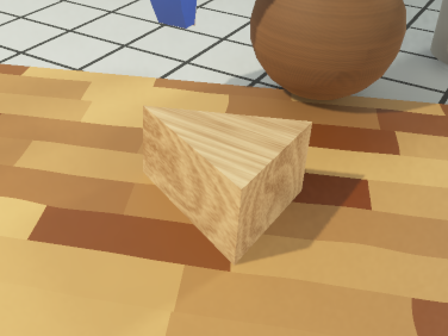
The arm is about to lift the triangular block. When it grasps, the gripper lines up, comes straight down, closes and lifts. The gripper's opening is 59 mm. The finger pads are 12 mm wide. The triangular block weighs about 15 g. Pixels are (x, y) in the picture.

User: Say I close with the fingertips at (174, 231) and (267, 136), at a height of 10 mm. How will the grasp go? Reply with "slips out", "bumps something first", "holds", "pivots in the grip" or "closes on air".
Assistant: holds
